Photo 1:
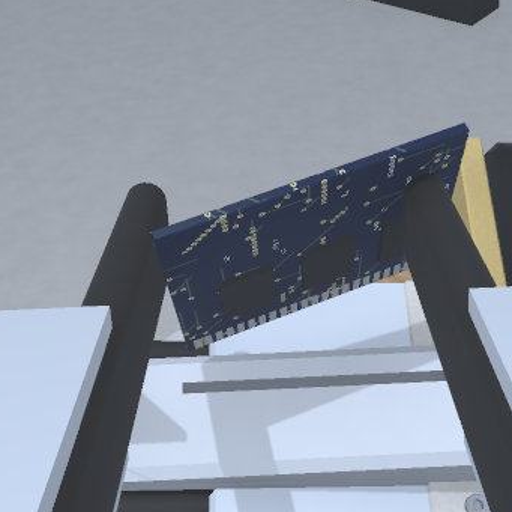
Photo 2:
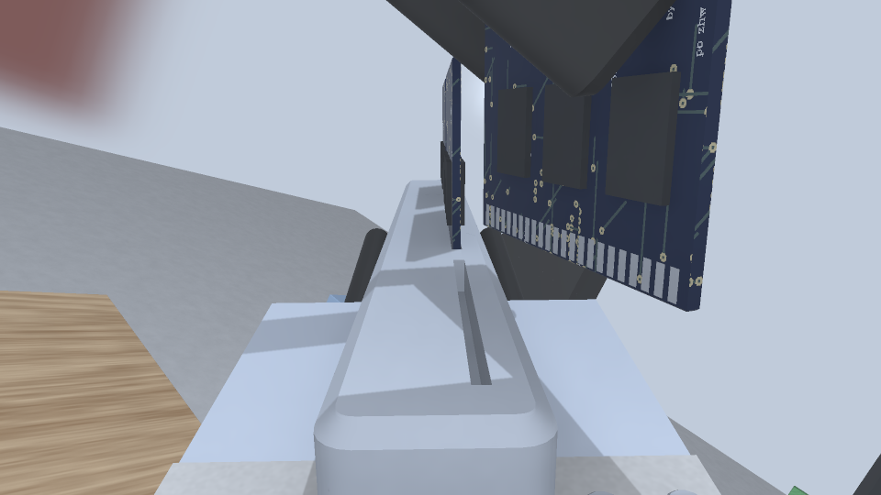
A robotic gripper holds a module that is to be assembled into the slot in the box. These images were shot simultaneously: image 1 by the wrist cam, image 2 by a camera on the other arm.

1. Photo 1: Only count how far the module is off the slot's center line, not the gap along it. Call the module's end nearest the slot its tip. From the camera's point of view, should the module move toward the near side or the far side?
Toward the near side.
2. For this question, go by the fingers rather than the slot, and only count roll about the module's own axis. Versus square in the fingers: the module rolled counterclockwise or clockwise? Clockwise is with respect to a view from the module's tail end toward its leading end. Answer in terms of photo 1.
counterclockwise
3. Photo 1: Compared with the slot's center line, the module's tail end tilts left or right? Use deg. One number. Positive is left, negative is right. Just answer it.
0
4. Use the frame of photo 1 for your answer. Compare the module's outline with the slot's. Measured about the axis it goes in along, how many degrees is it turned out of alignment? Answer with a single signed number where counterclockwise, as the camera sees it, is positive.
+19 degrees
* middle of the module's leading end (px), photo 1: (313, 300)
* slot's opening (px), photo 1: (316, 381)
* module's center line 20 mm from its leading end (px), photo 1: (313, 250)
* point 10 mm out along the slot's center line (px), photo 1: (317, 362)
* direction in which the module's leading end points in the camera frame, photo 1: [0.01, 0.50, 0.87]
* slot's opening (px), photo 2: (466, 303)
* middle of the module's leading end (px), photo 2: (560, 255)
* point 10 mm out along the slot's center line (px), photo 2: (466, 233)
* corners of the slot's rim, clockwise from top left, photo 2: (453, 260), (464, 259), (491, 384), (471, 384)
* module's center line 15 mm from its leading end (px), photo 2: (565, 144)
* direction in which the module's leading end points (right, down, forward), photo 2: [0.01, 0.97, 0.23]
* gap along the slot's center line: 7 mm
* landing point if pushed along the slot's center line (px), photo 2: (558, 302)
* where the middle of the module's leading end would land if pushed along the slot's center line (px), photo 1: (313, 315)
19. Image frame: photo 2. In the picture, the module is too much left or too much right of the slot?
Too much right
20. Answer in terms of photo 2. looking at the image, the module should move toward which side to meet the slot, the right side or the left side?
the left side
